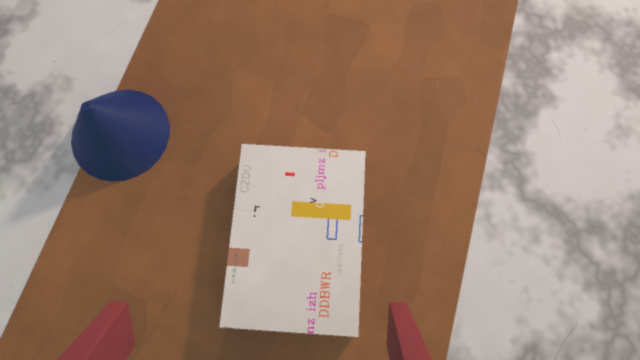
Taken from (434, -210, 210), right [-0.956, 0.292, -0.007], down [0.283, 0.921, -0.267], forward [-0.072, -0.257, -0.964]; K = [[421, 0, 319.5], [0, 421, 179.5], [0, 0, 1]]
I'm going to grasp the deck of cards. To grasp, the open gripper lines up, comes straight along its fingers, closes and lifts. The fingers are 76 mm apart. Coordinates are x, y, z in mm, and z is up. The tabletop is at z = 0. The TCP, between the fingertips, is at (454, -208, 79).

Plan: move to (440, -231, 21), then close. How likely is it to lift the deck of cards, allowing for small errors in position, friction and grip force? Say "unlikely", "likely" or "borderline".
borderline
